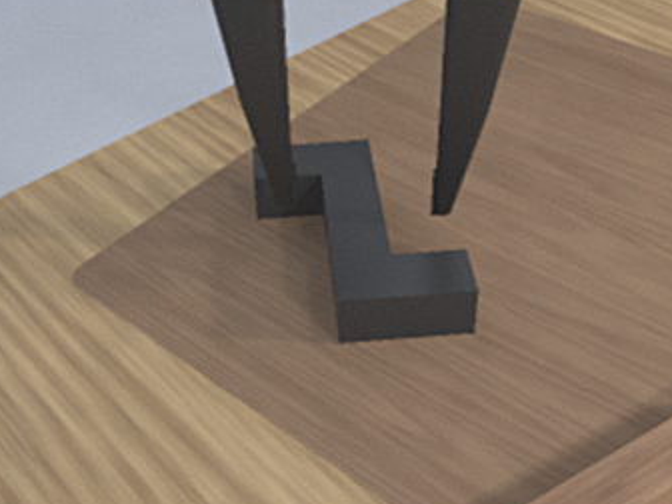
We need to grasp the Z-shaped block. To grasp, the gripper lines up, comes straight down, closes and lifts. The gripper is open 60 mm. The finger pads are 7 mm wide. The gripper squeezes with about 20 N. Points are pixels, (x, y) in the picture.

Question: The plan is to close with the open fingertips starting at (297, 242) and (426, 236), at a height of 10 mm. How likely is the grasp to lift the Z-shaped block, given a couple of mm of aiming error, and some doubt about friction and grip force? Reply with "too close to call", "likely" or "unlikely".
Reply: likely
